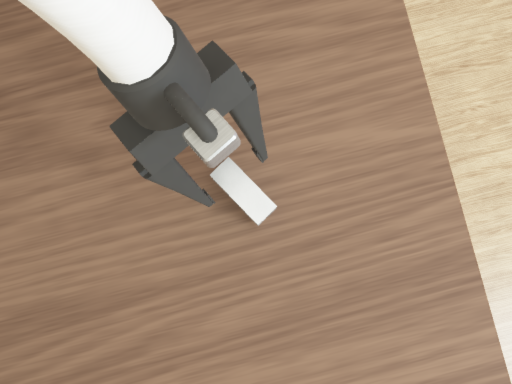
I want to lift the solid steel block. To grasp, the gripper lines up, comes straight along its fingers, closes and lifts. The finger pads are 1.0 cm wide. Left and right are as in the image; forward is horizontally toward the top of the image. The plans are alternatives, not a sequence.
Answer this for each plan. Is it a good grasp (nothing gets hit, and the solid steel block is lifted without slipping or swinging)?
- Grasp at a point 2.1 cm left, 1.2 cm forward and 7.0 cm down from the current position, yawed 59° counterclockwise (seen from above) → No
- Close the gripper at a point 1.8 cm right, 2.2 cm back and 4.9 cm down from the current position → Yes
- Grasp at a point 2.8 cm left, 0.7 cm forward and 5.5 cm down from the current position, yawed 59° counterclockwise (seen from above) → No
